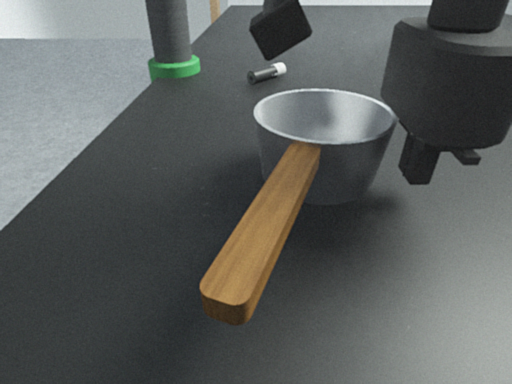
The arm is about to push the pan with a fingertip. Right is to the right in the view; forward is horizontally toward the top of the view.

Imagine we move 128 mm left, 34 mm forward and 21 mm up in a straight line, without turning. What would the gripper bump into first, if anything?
The pan
